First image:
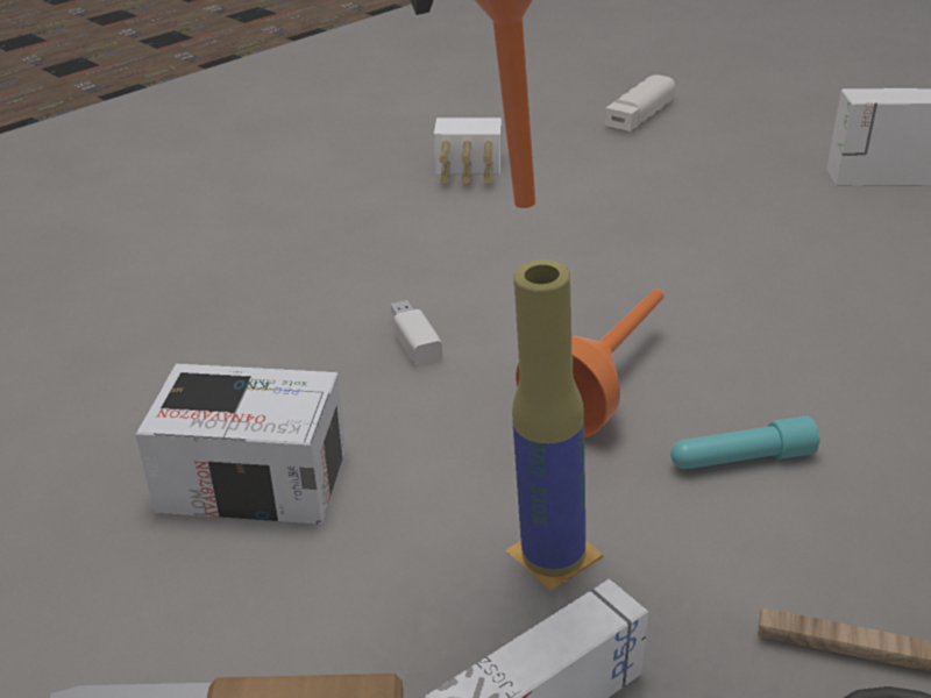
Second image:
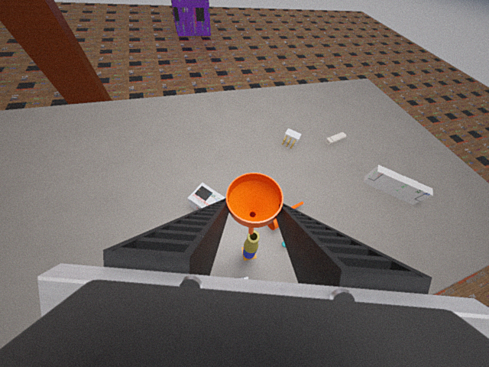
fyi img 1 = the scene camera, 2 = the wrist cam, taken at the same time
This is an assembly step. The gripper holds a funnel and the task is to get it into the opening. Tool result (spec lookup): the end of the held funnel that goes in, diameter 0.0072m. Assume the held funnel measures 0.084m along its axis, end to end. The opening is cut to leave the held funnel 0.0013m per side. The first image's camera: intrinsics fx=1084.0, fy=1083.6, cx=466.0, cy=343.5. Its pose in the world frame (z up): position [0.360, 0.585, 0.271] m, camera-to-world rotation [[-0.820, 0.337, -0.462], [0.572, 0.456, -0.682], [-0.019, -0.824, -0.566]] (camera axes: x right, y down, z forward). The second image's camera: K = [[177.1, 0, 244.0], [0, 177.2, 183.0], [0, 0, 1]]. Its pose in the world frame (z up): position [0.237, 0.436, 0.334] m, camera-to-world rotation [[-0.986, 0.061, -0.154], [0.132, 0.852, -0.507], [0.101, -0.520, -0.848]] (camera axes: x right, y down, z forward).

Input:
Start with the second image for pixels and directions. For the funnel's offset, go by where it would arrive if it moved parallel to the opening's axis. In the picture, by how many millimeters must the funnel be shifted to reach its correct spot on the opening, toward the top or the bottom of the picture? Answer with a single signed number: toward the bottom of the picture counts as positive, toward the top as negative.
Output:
-1.5 mm
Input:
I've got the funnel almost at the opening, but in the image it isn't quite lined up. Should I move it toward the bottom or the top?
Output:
top
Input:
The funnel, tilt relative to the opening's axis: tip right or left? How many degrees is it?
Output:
right, 1°
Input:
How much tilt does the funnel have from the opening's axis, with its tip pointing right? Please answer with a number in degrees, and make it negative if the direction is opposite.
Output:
1
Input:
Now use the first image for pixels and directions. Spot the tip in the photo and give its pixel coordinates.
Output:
(525, 202)
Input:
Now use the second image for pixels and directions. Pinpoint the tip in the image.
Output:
(250, 231)
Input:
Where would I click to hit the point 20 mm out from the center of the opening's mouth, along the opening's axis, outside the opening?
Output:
(254, 231)
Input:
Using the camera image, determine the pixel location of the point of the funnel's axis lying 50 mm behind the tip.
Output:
(252, 214)
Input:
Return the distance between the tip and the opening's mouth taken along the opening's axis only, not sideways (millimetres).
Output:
25.2 mm
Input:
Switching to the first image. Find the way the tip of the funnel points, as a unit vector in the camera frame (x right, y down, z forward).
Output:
[0.11, 0.80, 0.59]
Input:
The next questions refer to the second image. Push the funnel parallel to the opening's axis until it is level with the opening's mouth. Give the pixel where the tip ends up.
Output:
(249, 237)
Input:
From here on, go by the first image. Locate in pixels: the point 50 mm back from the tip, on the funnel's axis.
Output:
(507, 16)
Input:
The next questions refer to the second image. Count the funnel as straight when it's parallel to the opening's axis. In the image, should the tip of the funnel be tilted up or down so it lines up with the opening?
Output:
up
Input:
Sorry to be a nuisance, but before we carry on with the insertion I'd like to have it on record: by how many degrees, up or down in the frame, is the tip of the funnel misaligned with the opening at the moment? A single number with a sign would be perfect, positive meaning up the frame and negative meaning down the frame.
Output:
-2°
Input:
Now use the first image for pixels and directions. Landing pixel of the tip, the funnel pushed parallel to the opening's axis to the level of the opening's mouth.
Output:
(529, 282)
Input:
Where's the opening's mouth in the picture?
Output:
(541, 274)
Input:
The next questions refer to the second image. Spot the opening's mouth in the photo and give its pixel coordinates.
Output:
(253, 236)
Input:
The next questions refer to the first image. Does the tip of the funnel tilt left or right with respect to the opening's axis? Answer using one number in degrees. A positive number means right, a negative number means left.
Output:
2
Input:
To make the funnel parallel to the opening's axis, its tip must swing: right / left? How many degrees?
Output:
left, 2°
